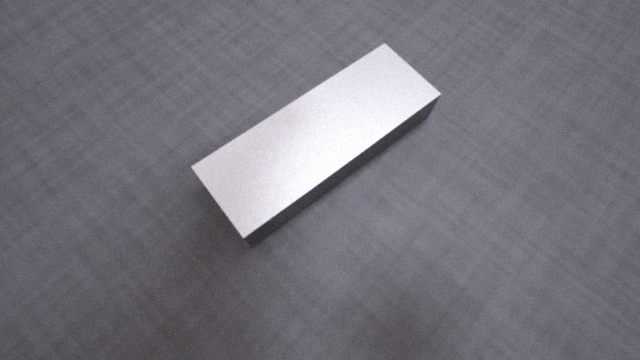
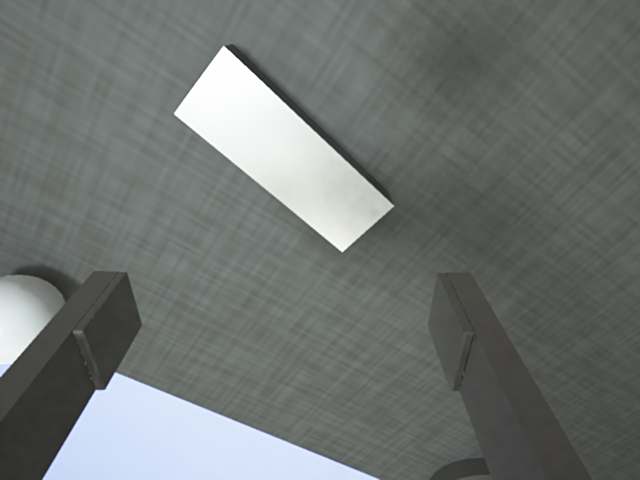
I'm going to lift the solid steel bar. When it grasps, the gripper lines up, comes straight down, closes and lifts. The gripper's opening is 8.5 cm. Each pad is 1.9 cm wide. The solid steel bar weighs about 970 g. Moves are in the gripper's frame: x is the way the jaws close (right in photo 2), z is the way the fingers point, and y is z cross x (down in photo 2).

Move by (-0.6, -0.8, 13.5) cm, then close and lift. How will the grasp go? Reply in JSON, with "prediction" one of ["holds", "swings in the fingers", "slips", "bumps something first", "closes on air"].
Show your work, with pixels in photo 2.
Open fingertips: (217, 140) and (365, 141)
Their height above the table: 1.3 cm
Way in: a finger hits the solid steel bar at (212, 144).
Answer: {"prediction": "bumps something first"}
